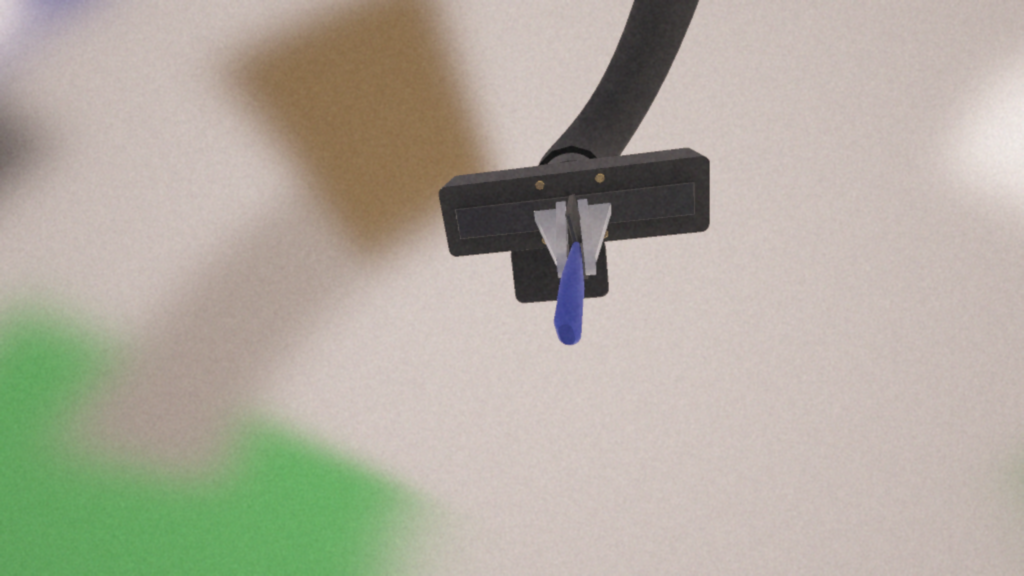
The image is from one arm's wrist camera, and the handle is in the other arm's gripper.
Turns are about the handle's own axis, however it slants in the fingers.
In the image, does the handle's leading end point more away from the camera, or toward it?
toward
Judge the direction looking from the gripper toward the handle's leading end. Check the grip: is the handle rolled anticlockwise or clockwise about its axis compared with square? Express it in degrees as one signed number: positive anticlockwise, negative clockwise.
-9.7
